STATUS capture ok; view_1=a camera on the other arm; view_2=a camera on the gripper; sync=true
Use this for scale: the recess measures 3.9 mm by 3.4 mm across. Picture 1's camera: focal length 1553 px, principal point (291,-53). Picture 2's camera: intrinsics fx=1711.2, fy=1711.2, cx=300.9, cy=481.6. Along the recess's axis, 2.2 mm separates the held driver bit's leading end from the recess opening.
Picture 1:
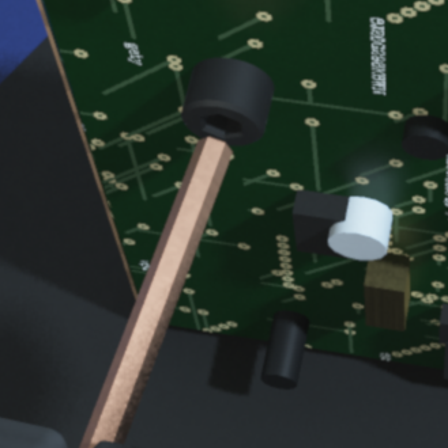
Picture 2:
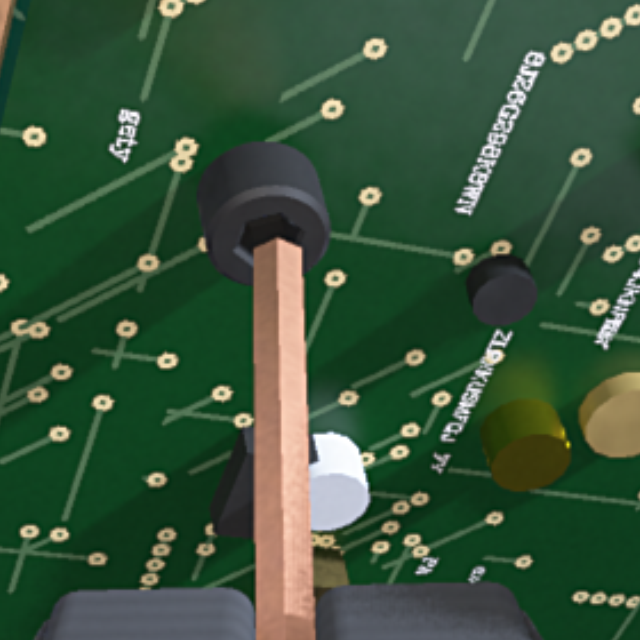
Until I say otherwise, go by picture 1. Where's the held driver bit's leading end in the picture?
(216,144)
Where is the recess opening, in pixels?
(221,126)
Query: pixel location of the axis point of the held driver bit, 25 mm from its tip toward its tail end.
(114,412)
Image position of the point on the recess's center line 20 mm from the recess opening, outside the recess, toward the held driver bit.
(169,334)
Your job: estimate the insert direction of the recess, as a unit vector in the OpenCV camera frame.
[0.19, -0.79, 0.58]
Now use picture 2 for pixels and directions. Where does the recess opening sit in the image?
(269,241)
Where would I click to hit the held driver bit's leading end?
(277,257)
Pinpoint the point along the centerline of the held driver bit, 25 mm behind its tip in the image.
(284,583)
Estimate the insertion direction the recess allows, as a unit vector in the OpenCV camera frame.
[-0.15, -0.72, 0.68]
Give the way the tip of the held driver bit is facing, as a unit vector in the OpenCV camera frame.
[-0.02, -0.74, 0.68]
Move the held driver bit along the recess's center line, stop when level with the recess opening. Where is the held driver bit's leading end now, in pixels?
(272,234)
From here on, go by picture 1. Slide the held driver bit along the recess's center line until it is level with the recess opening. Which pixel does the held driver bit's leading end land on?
(221,123)
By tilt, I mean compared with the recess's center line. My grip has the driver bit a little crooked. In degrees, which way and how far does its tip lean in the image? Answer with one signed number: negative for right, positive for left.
-6°
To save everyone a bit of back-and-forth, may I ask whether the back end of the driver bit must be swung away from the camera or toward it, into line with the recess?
Toward
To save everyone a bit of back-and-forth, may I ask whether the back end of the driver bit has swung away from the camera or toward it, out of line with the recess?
Away
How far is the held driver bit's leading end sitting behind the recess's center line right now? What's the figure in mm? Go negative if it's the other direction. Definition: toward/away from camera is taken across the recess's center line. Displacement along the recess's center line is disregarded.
-0.5
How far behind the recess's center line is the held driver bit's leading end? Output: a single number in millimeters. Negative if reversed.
-0.5
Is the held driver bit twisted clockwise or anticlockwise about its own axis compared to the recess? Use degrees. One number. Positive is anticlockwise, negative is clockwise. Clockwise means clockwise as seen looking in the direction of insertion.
19
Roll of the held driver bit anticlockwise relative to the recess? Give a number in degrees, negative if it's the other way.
19
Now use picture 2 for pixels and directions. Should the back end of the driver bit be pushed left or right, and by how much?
Right, 8°
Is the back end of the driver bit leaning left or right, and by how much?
Left, 8°
